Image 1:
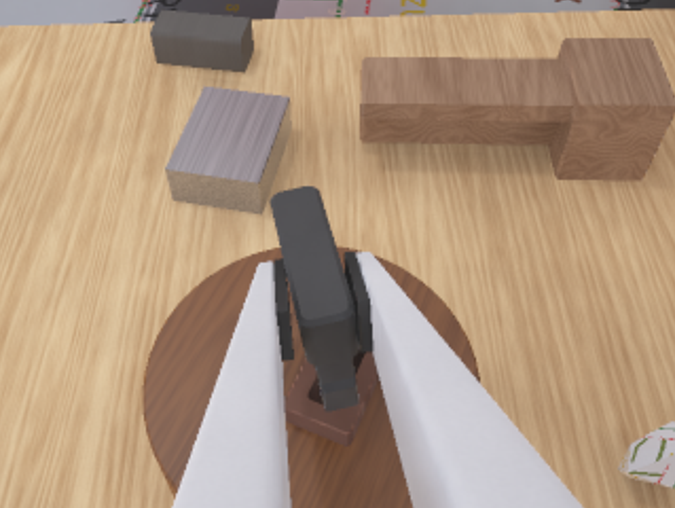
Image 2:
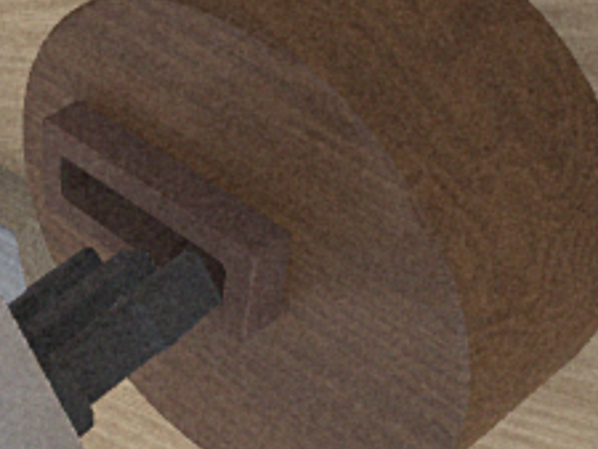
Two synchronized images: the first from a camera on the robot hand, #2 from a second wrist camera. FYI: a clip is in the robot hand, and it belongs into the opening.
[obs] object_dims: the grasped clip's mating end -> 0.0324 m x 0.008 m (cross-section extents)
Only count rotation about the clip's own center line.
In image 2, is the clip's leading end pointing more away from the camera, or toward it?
away

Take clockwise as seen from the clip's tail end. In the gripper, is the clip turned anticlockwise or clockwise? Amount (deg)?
anticlockwise, 5.8°
